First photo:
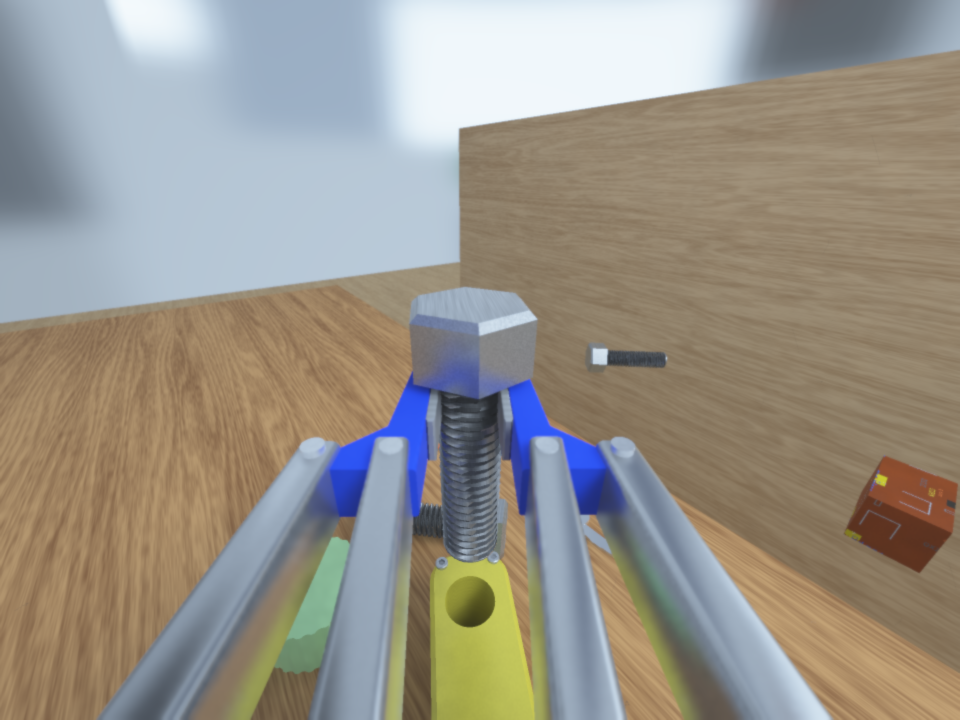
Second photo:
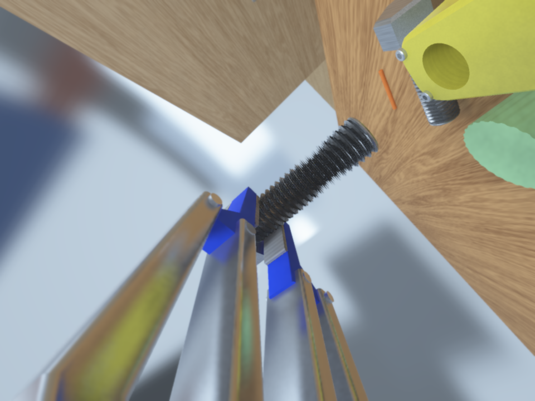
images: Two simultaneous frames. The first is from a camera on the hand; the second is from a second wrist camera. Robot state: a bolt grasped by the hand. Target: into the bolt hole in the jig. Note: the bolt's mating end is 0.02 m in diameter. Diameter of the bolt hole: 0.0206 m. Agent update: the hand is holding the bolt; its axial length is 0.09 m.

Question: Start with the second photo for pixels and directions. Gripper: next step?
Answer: It's lined up and straight, so slide it straight in.
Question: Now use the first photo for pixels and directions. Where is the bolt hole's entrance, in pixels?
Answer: (470, 600)
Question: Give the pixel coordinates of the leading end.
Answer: (470, 539)
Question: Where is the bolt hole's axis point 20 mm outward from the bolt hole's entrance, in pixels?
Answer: (470, 568)
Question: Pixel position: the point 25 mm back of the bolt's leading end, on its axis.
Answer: (470, 488)
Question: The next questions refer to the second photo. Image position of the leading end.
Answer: (364, 133)
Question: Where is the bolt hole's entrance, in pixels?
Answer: (444, 67)
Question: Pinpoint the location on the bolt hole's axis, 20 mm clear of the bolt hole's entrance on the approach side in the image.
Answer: (397, 106)
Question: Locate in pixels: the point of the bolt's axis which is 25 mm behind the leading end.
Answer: (318, 171)
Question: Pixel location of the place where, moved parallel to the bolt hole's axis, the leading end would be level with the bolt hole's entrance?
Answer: (443, 67)
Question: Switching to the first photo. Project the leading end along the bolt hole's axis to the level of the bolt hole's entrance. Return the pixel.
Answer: (470, 600)
